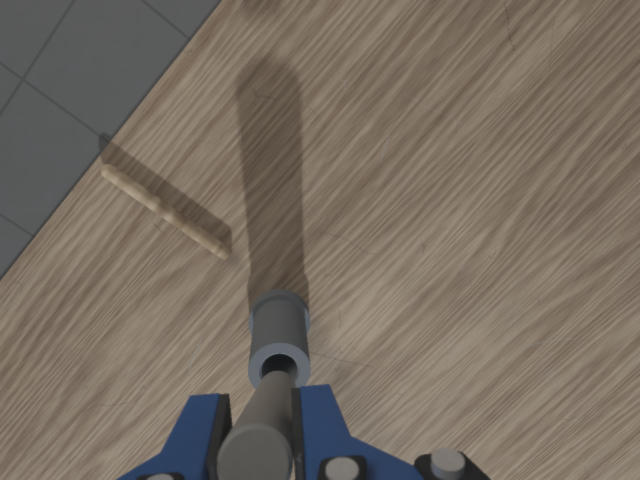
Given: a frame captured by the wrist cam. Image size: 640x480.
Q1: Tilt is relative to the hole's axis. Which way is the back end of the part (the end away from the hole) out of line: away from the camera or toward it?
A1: Toward it
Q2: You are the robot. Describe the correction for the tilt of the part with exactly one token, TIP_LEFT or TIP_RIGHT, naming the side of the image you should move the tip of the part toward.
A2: TIP_LEFT
